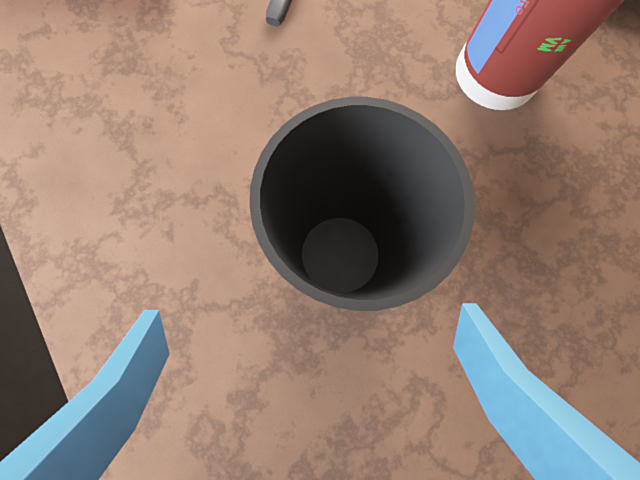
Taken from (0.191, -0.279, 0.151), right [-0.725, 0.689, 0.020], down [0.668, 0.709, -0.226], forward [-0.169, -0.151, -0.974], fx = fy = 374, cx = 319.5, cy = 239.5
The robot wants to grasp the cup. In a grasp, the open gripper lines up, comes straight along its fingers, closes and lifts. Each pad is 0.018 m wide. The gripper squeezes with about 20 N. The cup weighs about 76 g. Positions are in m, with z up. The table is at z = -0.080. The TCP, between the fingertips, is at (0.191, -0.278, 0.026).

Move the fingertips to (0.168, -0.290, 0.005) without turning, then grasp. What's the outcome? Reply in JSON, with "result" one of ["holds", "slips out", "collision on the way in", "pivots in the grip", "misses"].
{"result": "holds"}
